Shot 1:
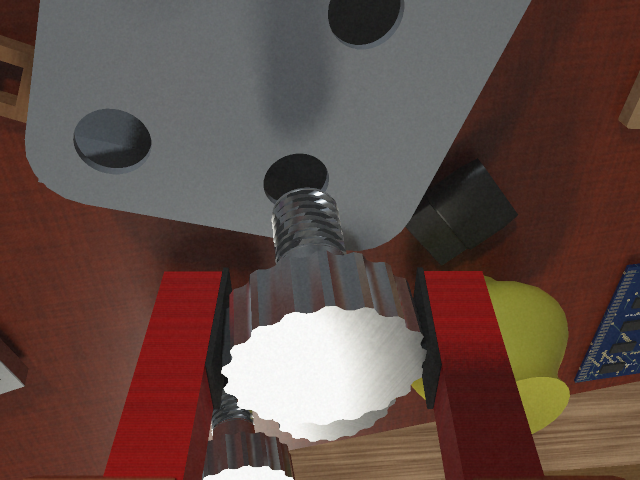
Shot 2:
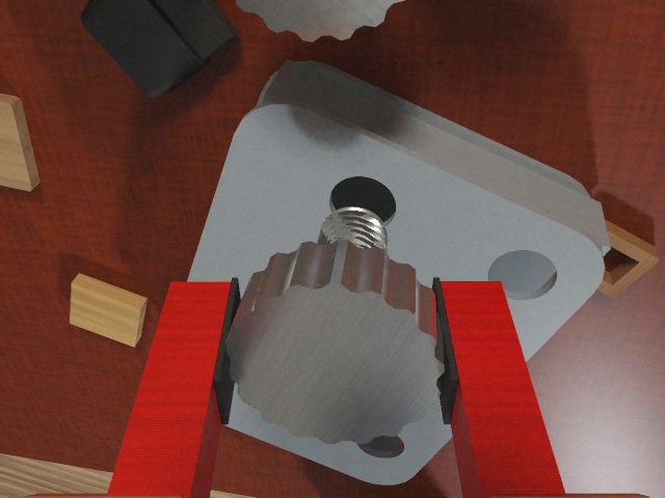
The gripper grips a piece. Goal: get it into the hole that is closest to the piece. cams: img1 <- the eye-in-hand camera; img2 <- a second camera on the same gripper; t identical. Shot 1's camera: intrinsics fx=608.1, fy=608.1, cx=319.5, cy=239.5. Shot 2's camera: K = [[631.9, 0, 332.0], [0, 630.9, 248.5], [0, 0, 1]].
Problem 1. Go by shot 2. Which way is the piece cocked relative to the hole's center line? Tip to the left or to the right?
left
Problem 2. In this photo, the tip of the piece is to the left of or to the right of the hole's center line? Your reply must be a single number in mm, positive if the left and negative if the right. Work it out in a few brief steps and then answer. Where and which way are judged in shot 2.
Tip at [354, 234], hole at [362, 205]
Gap along the axis ≈ 12.2 mm
Pushed straight in, it lands at [362, 204]
Its miss has a component of 0.1 px to the right
Scale that way ≈ 4.05 px/mm
Offset = 0.1 / 4.05 = 0.0 mm
Answer: 0.0
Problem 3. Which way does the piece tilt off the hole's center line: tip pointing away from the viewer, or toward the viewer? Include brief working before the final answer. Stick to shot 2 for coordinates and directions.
Tip at [354, 234]
30 mm back along its center line: [340, 317]
If it were straight, that would be at [327, 326]
The difference has a component of 11.5 px toward the viewer
At about 3.53 px/mm, that's 11.5 / 3.53 = 3.3 mm
Its rear end leans asin(3.3 / 30) = 6° that way, so its tip points away from the viewer
Answer: away
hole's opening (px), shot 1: [296, 182]
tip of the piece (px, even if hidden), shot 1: [304, 211]
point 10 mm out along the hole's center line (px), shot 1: [303, 205]
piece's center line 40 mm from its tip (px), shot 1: [323, 351]
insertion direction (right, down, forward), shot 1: [-0.19, -0.62, 0.76]
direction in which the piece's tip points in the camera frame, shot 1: [-0.11, -0.70, 0.71]
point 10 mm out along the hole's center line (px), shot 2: [355, 229]
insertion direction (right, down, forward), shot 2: [0.20, -0.62, 0.76]
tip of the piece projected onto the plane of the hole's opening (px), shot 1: [296, 183]
